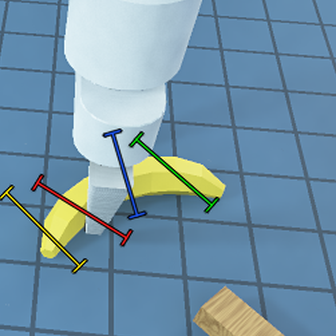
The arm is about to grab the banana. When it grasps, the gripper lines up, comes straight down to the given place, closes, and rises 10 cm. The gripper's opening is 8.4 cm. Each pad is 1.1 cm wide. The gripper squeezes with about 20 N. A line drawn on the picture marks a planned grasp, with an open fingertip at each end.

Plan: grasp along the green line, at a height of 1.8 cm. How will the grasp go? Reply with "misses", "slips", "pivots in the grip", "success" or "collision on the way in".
slips
